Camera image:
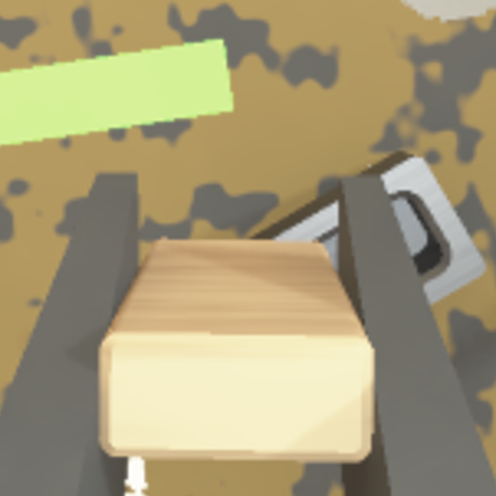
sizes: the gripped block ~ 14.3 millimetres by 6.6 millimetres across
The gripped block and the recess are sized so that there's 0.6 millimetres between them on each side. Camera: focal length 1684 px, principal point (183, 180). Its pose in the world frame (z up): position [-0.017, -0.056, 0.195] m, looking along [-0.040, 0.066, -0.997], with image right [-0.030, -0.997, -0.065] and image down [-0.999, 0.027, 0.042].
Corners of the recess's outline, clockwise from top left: (275, 271), (409, 192), (449, 260), (315, 338)
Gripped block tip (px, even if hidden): (237, 279)

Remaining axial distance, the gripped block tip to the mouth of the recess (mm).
Hard to tell when looking along the axis: about 24 to 42 mm. A look from the side would settle it.

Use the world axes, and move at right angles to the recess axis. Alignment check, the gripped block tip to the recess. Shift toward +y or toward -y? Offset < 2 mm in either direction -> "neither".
-y

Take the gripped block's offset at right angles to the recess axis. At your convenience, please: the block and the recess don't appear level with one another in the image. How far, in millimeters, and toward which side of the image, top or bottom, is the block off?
Toward the top, 1.9 mm

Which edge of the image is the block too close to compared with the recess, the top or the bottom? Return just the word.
top

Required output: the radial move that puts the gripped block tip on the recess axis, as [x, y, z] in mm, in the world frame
[-2.2, -11.4, 0.0]

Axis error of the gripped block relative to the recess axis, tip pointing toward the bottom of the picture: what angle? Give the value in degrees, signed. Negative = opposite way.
-1

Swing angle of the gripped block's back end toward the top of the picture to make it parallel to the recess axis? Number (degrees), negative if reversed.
+1
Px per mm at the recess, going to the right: 10.0
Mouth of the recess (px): (362, 265)

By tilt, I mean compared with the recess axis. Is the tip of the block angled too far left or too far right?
Too far left

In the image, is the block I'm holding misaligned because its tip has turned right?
No
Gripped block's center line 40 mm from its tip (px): (236, 367)

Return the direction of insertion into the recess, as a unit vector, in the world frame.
[0.00, 0.00, -1.00]

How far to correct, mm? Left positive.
-11.5 mm

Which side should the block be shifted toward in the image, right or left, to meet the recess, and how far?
Right, 11.5 mm

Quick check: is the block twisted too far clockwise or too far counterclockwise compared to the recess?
clockwise

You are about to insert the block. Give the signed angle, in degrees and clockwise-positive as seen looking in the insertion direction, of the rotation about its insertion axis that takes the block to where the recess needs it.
-32°
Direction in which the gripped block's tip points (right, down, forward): [0.03, -0.07, 1.00]

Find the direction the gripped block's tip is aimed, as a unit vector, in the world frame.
[0.03, 0.03, -1.00]
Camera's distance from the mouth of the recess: 17.1 cm
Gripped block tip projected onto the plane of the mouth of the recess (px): (248, 246)
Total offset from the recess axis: 11.6 mm
